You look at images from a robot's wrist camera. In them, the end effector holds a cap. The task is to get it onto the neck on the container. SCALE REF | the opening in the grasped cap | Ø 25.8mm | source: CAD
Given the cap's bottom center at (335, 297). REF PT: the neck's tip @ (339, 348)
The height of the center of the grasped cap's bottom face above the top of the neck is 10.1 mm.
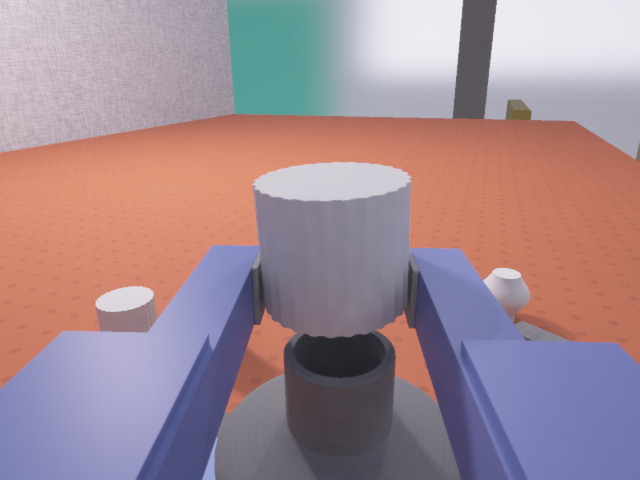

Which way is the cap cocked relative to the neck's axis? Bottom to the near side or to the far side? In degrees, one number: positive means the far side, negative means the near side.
1

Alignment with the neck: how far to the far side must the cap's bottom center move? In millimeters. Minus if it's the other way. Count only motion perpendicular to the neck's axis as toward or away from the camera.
-4.8

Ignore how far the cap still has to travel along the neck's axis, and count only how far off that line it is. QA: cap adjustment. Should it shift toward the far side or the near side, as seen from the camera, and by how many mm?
Near side, 4.8 mm
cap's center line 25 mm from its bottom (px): (331, 188)
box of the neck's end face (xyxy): [285, 321, 393, 383]
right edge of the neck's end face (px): (393, 349)
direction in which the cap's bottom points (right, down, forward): [0.04, 0.93, 0.36]
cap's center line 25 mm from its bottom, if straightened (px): (335, 187)
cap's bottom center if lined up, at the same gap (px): (339, 308)
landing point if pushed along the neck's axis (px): (335, 336)
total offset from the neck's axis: 4.9 mm
